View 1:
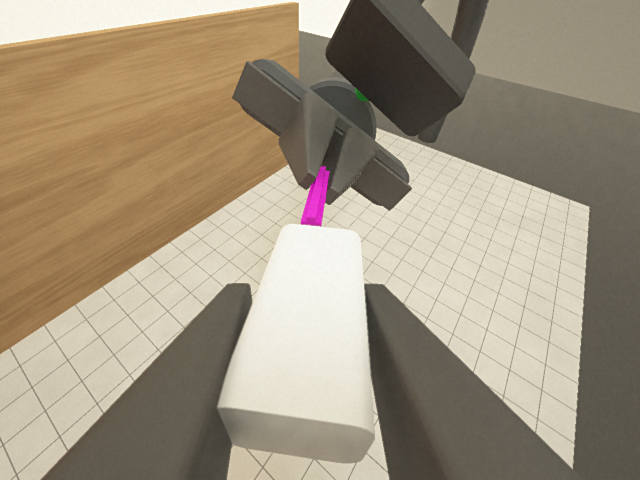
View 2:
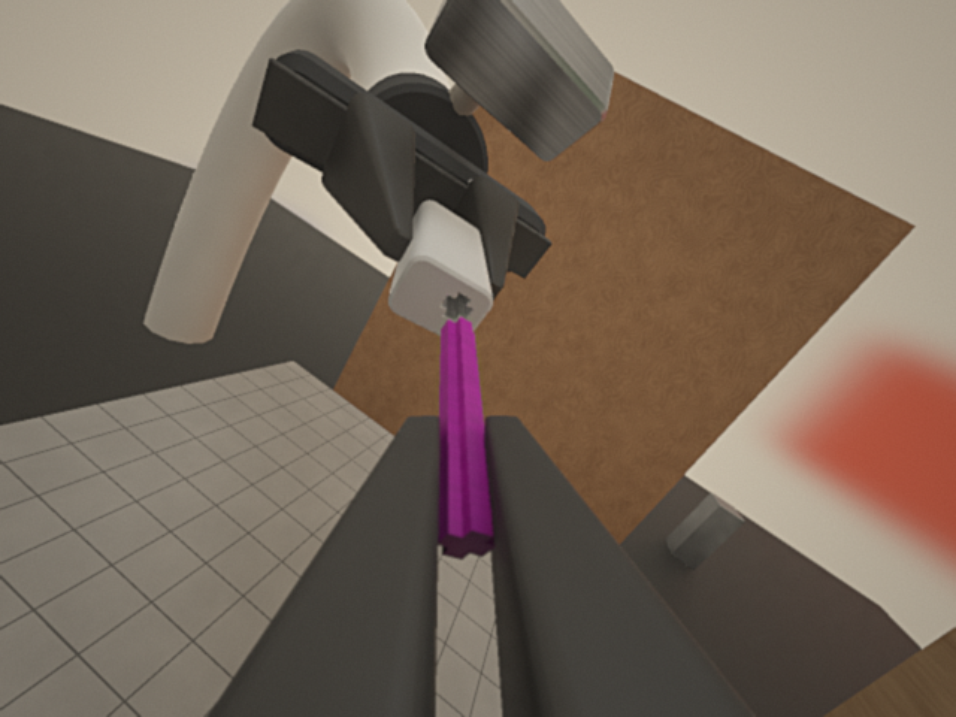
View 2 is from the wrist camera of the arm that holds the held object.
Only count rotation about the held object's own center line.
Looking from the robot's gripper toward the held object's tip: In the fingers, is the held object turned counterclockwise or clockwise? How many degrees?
Clockwise, 31°
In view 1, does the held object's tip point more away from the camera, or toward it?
Toward
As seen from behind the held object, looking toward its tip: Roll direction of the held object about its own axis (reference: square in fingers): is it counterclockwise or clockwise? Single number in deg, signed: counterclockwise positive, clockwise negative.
-31
